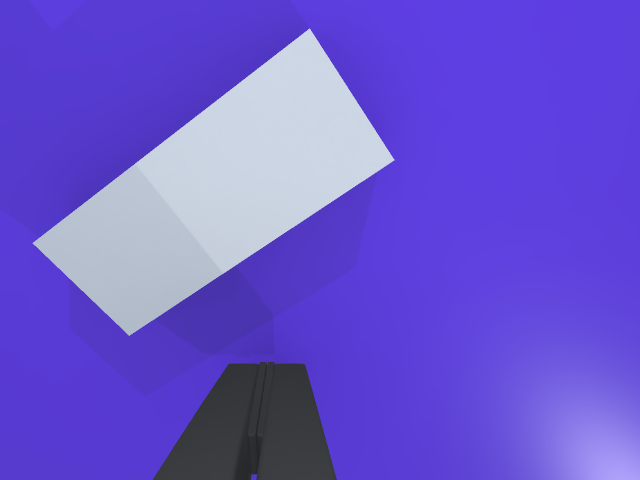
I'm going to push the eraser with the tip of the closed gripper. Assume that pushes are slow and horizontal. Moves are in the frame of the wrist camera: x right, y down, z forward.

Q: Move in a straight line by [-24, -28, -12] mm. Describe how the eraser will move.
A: It slides, and turns clockwise by about 30° (seen from above).

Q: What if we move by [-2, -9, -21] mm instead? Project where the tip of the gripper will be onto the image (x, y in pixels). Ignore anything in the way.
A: [243, 363]
